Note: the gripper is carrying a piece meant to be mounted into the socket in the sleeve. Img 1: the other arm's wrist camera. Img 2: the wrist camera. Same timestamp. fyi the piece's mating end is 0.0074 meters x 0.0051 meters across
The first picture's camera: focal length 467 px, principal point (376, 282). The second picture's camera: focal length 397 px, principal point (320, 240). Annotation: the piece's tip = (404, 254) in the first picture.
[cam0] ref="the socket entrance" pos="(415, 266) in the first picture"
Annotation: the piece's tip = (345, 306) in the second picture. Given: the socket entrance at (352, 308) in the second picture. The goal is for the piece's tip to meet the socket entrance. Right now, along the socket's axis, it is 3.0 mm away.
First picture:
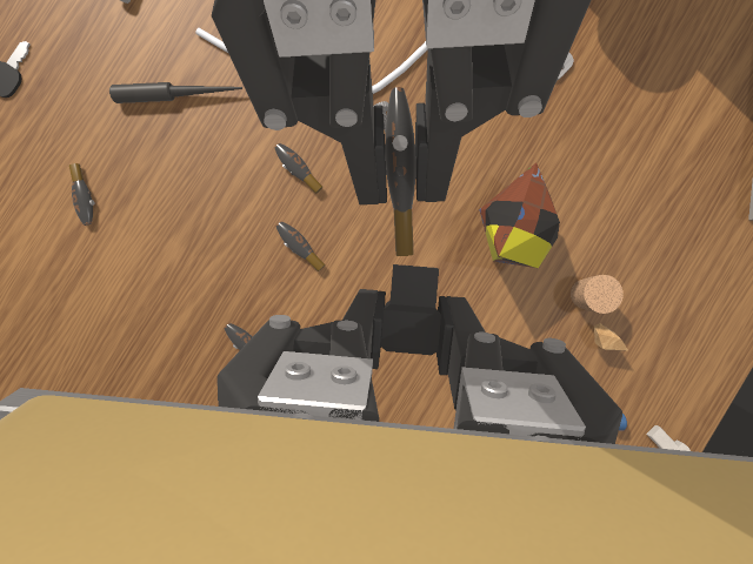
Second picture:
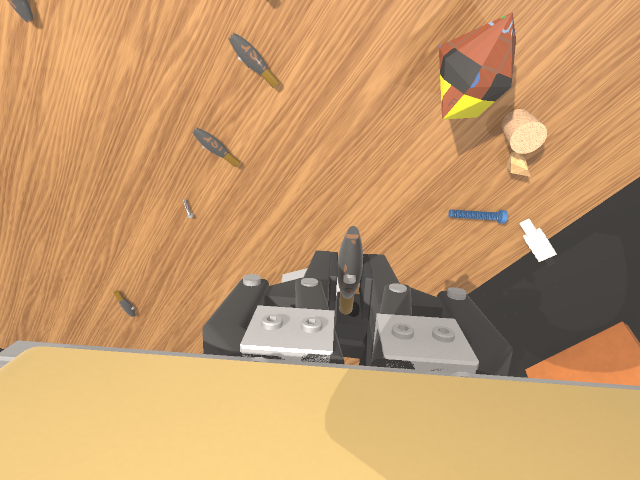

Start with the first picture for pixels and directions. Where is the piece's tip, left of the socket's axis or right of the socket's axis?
Left
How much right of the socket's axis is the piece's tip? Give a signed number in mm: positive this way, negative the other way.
-3.2
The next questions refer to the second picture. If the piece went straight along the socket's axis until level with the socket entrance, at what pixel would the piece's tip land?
(344, 310)
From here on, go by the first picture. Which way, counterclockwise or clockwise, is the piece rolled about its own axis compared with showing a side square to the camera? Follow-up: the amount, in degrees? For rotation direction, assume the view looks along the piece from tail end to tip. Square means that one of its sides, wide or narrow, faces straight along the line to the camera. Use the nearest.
1° counterclockwise
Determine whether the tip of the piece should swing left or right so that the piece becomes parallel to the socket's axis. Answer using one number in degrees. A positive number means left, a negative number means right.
7
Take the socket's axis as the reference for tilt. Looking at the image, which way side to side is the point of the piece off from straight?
Right
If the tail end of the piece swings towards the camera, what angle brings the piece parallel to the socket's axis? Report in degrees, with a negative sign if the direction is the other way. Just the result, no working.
-7
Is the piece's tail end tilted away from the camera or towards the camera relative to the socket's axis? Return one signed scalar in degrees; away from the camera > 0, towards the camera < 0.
-7
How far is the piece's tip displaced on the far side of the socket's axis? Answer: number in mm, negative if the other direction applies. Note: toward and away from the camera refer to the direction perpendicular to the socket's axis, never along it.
-1.6
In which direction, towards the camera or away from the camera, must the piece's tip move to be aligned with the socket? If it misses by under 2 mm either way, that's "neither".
neither
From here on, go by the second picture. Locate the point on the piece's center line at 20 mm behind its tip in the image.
(348, 278)
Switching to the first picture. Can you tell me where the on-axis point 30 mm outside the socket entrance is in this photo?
(423, 161)
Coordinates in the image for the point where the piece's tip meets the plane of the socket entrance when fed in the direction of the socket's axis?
(403, 265)
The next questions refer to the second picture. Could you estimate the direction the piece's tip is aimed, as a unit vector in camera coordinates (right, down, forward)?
[0.00, 0.62, 0.79]
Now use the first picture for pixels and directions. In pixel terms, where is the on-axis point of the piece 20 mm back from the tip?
(401, 183)
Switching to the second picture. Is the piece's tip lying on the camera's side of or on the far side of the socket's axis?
Camera's side
